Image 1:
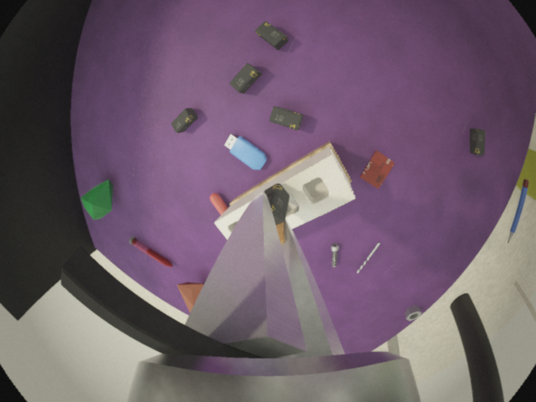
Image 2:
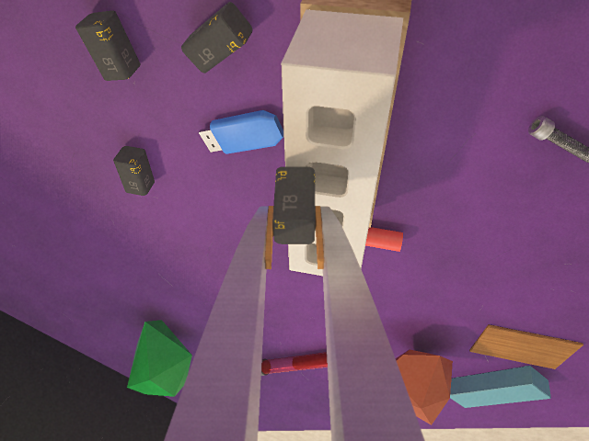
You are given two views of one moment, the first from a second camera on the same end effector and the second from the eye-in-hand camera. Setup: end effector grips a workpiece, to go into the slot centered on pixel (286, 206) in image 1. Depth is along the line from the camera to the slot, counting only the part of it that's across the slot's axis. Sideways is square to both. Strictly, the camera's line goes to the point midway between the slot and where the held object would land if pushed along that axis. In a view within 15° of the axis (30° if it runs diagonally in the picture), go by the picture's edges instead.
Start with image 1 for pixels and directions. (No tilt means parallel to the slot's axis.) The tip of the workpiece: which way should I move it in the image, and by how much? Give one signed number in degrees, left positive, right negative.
-7°
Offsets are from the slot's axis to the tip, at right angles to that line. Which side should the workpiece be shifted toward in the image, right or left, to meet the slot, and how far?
Right, 10.5 mm
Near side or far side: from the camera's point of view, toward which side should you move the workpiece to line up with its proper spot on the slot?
Far side
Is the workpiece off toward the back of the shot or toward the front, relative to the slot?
Toward the front
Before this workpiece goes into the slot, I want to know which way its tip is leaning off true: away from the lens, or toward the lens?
Toward the lens
